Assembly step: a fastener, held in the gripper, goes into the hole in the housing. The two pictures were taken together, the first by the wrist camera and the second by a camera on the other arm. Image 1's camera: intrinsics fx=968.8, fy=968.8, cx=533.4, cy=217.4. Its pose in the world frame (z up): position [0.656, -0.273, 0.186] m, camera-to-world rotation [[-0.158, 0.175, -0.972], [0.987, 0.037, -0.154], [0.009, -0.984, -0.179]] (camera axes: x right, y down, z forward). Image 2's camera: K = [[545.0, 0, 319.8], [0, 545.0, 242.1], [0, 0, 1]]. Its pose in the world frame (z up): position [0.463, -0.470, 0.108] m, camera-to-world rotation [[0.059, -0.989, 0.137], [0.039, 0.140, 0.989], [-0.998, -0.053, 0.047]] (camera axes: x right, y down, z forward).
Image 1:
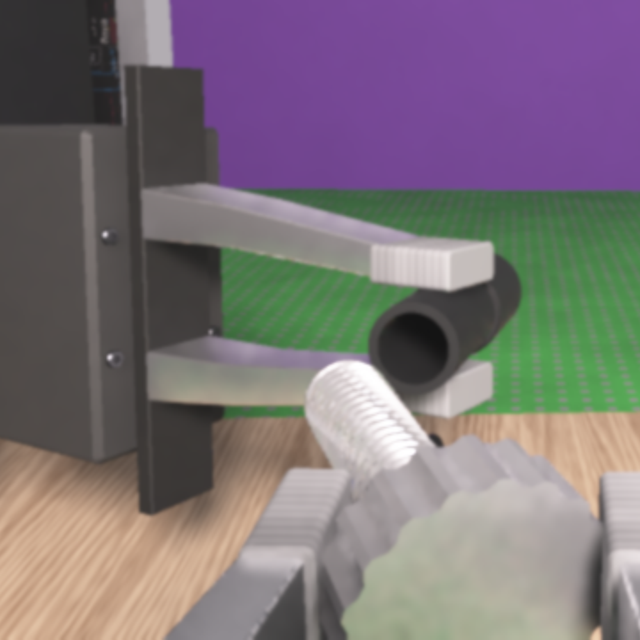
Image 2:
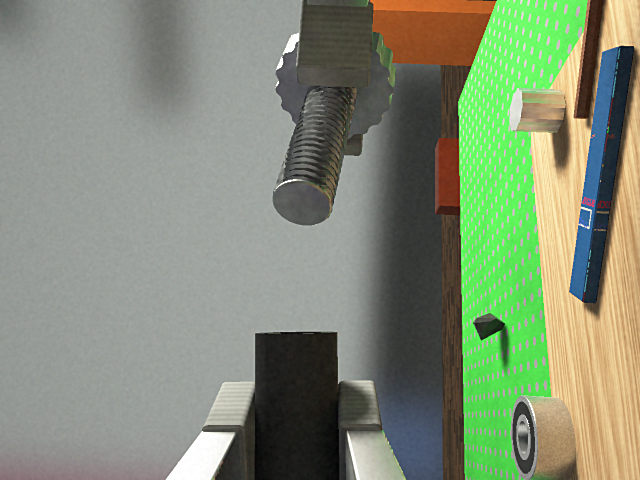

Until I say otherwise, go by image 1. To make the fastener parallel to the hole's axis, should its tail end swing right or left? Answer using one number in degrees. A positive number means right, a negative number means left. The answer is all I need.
-35

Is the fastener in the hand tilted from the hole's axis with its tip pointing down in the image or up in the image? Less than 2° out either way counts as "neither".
up

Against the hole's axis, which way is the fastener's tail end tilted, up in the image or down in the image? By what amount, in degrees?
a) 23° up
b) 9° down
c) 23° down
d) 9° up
b

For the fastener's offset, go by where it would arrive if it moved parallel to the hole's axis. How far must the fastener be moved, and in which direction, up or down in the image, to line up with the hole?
1.8 mm up
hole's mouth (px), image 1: x=413, y=348
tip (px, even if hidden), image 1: x=344, y=397
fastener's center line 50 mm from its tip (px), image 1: x=438, y=543
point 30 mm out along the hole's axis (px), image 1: x=368, y=386
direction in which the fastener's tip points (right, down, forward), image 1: [-0.44, -0.25, 0.86]
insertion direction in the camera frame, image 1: [0.16, -0.10, 0.98]
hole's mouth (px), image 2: x=296, y=332
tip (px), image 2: x=301, y=205
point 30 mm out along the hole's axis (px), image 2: x=295, y=215
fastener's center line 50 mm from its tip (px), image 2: x=331, y=98
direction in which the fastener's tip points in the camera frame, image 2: [-0.16, 0.72, -0.67]
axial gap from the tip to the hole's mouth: 32.0 mm
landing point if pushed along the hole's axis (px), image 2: x=302, y=332
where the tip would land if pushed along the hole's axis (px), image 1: x=395, y=356
